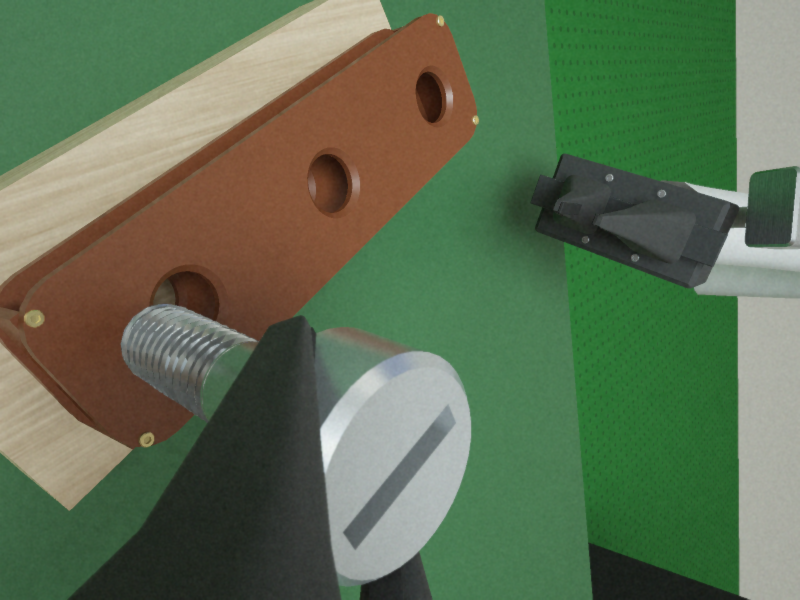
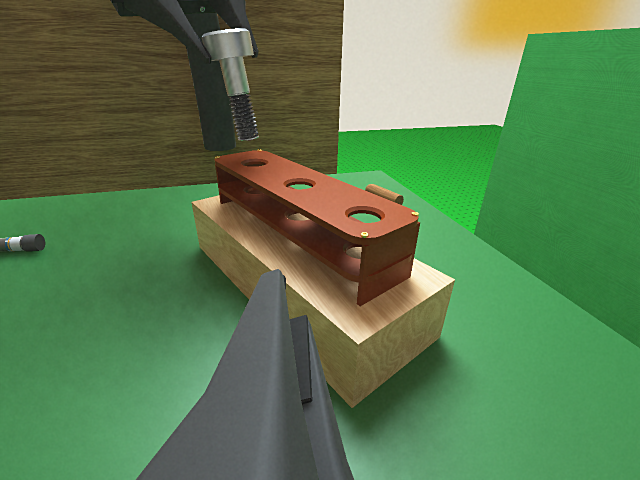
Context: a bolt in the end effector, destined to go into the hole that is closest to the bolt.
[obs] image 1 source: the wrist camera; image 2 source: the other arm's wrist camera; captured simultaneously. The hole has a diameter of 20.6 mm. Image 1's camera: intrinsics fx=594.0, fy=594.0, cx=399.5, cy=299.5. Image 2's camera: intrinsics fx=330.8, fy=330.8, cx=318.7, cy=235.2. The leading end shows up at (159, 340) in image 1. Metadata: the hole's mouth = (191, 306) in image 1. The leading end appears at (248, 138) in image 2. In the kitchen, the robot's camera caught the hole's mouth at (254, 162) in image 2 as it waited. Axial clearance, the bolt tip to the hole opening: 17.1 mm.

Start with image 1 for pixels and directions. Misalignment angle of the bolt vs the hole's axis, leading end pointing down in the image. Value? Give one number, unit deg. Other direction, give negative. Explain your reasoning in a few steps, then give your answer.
Leading end at (159, 340)
50 mm back along its center line: (276, 404)
If it were straight, that would be at (280, 368)
The difference has a component of 35.9 px down in the image
At about 5.25 px/mm, that's 35.9 / 5.25 = 6.8 mm
Its rear end leans asin(6.8 / 50) = 8° that way, so its leading end points up in the image
=> -8
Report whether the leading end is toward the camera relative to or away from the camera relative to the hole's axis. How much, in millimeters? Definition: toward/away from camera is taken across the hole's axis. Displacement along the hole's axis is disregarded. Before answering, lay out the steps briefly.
Image 1: leading end at (159, 340), hole at (191, 306)
Image 2: leading end at (248, 138), hole at (254, 162)
Let g be the gap along the axis, d the offset away from image 1's camera, and s the offset downward in image 1
s ≈ 10.4 mm
In image 1 it looks -6.0 mm out along the axis: 0.48 g + 0.88 d - 0.05 s = -6.0
In image 2 it looks 21.5 mm out along the axis: 0.96 g - 0.26 d + 0.11 s = 21.5
Solving: g = 17.0 mm, d = -15.5 mm
=> toward, 15.5 mm
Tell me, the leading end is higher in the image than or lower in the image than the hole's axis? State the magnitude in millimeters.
lower, 10.4 mm
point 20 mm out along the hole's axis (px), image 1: (228, 312)
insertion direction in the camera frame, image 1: [-0.74, -0.06, 0.67]
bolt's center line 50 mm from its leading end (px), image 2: (235, 78)
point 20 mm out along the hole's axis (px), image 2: (252, 139)
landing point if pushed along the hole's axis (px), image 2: (250, 157)
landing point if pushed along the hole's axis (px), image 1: (130, 333)
